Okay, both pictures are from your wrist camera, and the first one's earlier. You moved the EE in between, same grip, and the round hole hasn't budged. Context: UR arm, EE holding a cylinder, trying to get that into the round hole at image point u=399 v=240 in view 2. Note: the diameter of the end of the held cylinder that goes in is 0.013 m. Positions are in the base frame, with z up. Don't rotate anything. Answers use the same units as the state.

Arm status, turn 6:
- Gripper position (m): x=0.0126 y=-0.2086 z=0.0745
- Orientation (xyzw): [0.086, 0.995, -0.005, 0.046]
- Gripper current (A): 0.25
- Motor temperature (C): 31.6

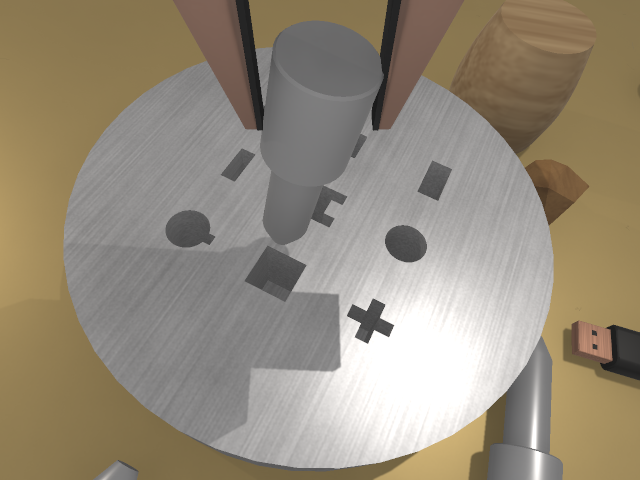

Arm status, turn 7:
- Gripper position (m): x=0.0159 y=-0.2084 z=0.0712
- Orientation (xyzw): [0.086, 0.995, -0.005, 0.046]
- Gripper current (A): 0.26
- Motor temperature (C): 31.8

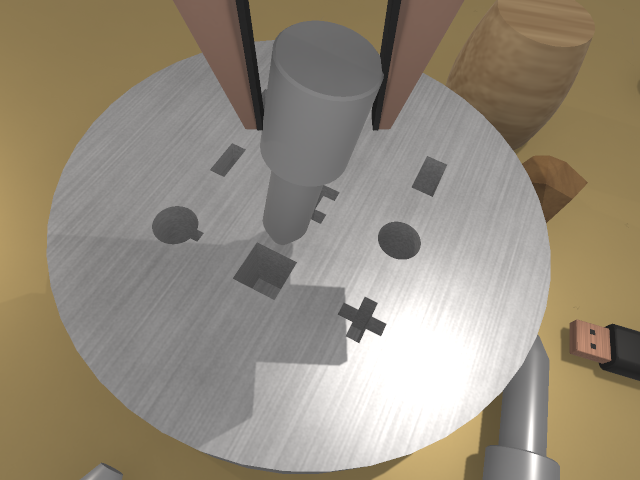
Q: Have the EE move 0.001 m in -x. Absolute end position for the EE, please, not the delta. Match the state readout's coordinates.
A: x=0.0149 y=-0.2084 z=0.0712

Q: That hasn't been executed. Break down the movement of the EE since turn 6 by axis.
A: x=0.0033 y=0.0002 z=-0.0033
